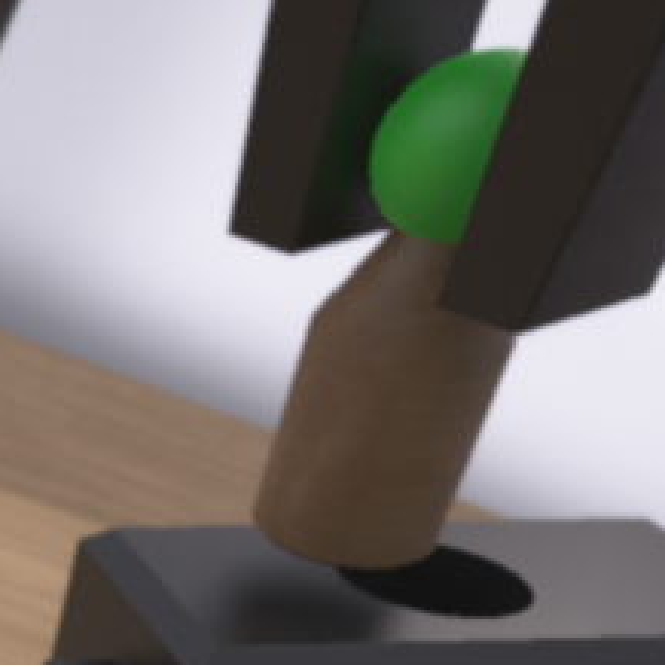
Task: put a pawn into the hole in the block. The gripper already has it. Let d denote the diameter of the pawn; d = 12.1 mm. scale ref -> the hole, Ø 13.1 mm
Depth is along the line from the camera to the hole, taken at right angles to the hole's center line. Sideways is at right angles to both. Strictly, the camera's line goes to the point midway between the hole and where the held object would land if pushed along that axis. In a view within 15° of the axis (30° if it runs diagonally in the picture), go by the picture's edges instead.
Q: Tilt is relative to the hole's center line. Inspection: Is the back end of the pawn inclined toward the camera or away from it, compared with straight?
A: The back end is inclined 5° toward the camera.

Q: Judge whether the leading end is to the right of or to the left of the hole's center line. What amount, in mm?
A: 6.6 mm left

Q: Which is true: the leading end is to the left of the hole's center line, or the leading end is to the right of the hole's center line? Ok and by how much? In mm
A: 6.6 mm left

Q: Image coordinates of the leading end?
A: (340, 530)

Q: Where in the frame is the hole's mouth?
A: (431, 576)

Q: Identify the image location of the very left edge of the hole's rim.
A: (333, 555)

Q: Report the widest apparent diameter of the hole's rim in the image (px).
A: 205

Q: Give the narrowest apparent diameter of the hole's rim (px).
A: 71

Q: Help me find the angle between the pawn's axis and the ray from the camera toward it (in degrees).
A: 64

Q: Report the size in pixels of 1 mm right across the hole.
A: 15.8

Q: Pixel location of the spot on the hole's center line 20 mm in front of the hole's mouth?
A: (544, 294)

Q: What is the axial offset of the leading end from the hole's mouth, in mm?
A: 2.9

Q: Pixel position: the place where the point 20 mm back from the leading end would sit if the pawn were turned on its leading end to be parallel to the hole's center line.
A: (442, 241)

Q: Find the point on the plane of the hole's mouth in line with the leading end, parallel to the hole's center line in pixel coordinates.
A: (327, 567)
